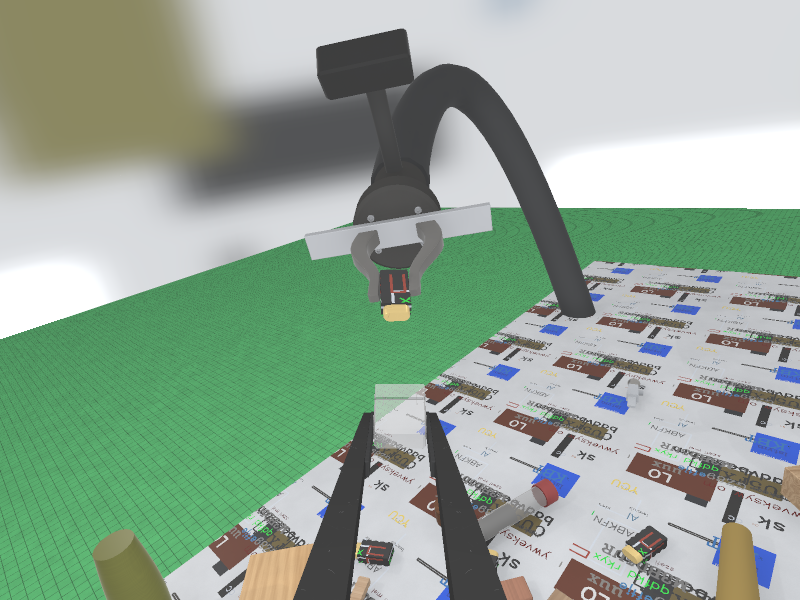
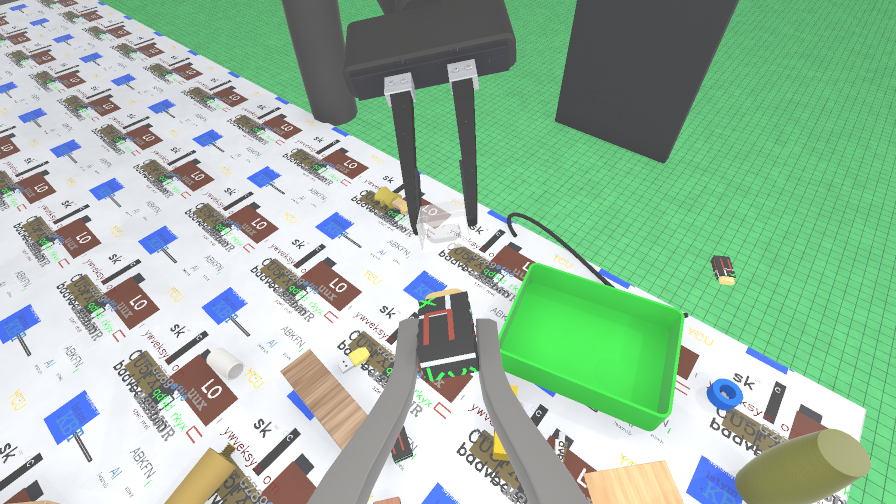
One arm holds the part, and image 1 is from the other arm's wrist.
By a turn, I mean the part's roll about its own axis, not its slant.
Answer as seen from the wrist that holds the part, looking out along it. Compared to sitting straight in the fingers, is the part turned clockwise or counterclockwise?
Counterclockwise
